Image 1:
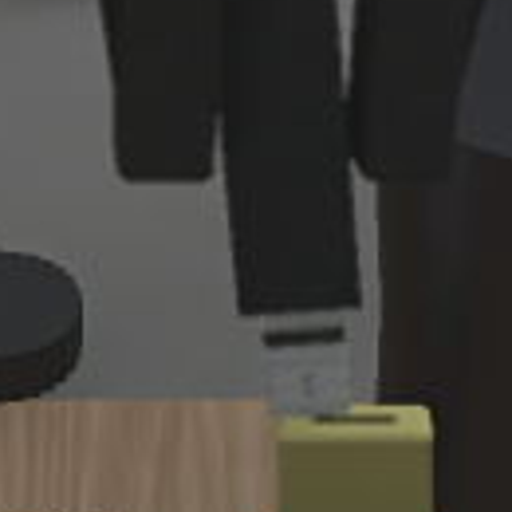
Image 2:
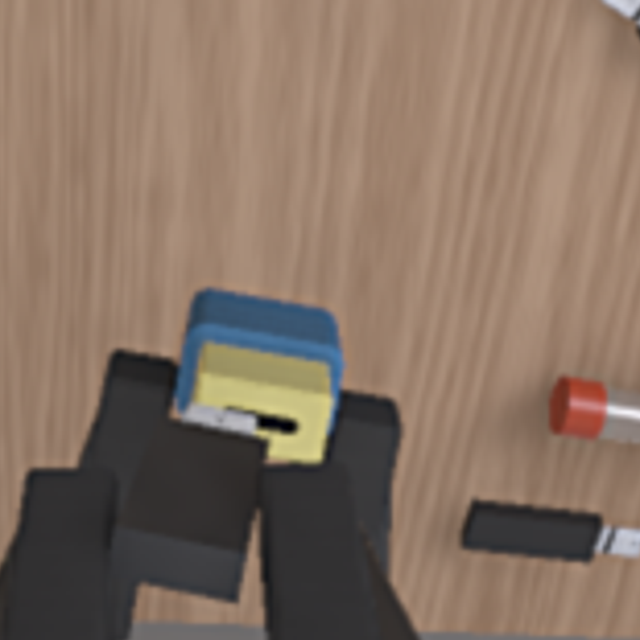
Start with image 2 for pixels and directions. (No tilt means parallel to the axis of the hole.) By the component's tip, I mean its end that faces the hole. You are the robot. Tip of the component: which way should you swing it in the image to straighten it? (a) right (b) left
b

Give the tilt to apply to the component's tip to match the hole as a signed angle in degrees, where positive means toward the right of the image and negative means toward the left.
-4°

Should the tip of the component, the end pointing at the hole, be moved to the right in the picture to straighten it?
No

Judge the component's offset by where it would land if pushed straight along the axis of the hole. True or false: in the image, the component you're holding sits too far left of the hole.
True

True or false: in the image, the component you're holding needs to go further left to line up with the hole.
False

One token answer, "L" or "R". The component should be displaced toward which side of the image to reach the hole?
R

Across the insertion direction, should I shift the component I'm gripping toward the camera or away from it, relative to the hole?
I should shift it away from the camera.

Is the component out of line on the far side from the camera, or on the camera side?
On the camera side, 1 mm.

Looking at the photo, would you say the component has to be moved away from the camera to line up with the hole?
Yes

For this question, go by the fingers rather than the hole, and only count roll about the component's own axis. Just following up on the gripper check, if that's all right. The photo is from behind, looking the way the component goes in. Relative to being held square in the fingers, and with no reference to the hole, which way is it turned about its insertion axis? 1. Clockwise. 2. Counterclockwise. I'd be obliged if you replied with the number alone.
1
